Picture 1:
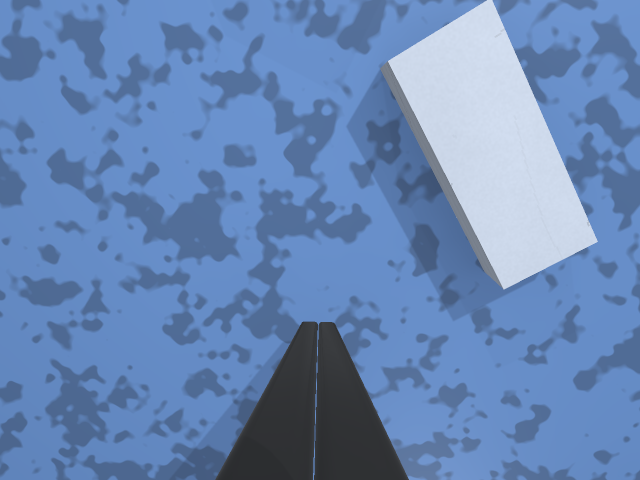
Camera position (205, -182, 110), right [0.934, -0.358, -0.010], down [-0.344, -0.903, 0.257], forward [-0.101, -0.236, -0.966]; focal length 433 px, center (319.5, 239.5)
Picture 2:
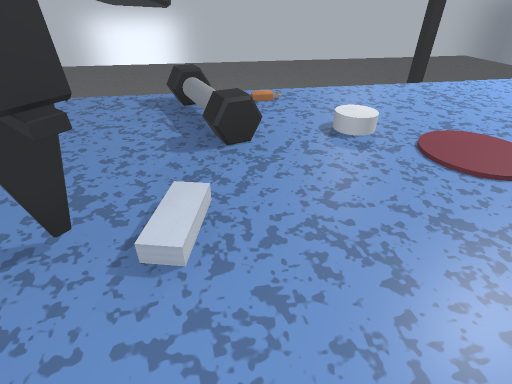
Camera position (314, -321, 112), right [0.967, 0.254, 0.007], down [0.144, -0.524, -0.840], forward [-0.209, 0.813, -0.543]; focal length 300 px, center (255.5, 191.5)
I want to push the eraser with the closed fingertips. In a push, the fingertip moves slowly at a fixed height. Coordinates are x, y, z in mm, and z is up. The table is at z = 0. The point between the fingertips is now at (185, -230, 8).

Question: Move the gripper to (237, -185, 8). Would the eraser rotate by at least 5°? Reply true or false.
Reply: true

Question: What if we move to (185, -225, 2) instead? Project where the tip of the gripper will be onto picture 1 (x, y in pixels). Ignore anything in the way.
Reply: (311, 308)
